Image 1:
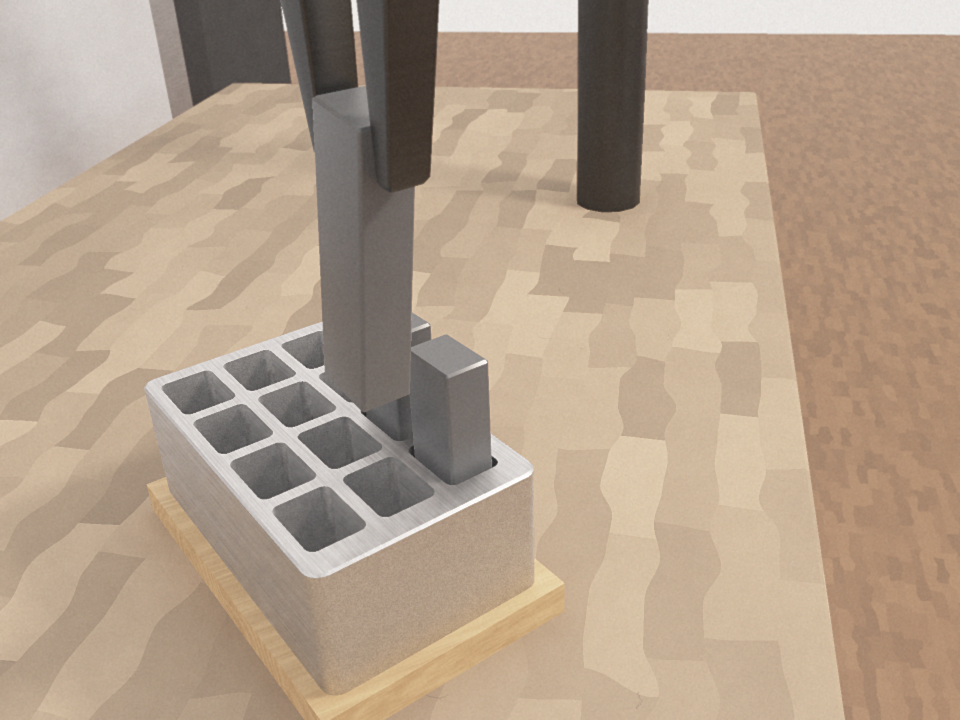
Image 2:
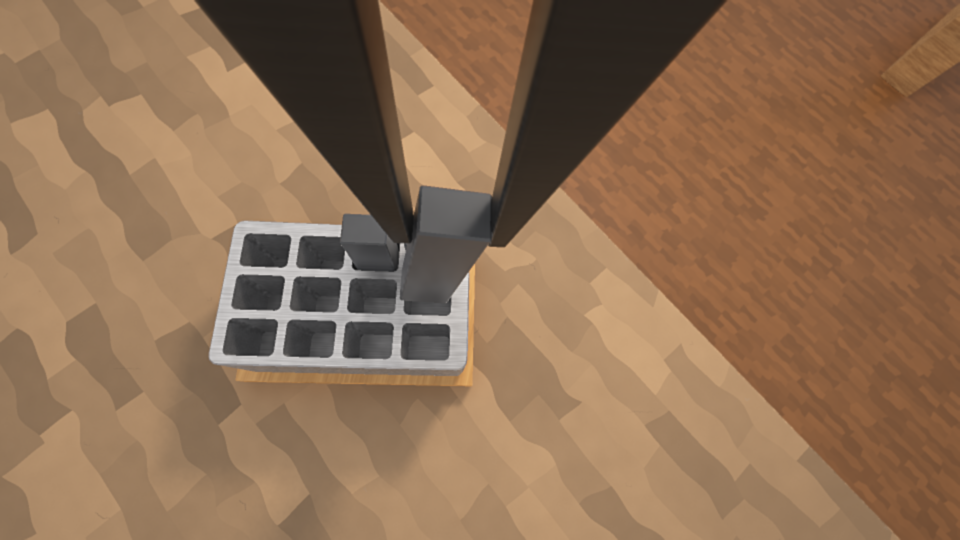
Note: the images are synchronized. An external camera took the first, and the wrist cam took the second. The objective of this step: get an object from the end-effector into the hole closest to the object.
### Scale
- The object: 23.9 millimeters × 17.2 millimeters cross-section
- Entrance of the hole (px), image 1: (388, 485)
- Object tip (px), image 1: (366, 384)
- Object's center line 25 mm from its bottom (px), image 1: (366, 317)
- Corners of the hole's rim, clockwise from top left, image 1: (339, 478), (393, 454), (438, 493), (383, 520)
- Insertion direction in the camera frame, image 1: [0.04, 0.86, 0.50]
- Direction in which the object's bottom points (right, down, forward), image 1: [-0.06, 0.79, 0.61]
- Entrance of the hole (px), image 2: (428, 297)
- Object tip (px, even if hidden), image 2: (424, 285)
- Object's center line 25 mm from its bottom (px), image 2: (430, 271)
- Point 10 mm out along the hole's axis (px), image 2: (427, 293)
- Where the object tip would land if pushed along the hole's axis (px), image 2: (427, 304)
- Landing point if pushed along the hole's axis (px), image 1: (378, 490)
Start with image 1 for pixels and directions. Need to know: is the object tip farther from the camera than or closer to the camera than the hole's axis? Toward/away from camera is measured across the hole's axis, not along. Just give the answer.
Closer
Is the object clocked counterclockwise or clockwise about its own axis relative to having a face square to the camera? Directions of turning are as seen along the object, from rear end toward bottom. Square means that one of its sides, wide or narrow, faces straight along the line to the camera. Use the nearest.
Counterclockwise
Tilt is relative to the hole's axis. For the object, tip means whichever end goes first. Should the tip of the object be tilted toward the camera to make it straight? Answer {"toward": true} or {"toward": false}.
{"toward": true}
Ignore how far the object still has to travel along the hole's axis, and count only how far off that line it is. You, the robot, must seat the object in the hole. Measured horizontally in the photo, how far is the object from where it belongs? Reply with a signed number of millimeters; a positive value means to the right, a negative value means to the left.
-3.3 mm
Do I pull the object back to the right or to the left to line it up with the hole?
right
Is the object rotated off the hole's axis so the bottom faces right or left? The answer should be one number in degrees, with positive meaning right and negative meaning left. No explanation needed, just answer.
-4
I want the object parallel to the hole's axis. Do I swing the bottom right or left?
Right
